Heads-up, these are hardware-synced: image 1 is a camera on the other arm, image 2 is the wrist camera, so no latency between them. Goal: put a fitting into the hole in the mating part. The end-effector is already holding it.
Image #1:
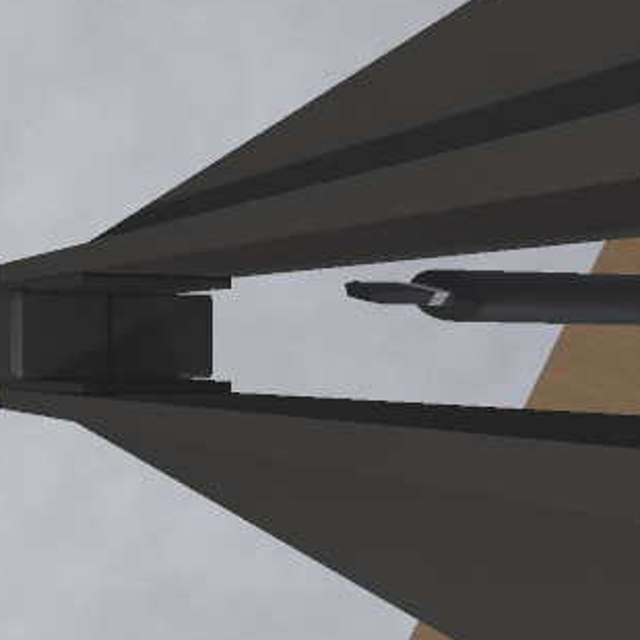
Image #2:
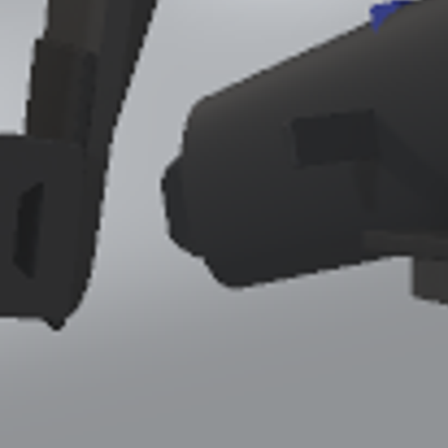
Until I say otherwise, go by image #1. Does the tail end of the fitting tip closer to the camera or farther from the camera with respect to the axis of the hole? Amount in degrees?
Closer, 11 degrees

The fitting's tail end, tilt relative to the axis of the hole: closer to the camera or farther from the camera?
Closer

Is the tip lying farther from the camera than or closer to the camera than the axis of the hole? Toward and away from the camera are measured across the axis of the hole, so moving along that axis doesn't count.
Closer

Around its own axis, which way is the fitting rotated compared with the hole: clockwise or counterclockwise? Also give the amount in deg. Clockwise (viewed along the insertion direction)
Counterclockwise, 11 degrees

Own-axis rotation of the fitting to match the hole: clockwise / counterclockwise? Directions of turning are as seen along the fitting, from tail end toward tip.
Clockwise

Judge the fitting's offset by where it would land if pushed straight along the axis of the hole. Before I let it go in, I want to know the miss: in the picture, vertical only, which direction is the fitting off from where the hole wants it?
Up

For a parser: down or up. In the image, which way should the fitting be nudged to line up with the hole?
down

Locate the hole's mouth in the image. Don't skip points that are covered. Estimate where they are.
(173, 337)

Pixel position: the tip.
(358, 292)

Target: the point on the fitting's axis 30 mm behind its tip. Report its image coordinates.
(583, 298)

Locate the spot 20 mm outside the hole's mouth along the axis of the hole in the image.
(313, 337)

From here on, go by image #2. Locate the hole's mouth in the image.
(28, 230)

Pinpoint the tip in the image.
(173, 208)

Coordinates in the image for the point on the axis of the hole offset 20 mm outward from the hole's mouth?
(93, 252)

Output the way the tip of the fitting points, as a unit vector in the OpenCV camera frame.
[-0.37, 0.15, 0.92]

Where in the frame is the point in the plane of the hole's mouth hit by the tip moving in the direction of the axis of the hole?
(89, 188)

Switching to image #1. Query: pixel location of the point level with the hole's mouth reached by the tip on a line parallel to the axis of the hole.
(193, 289)
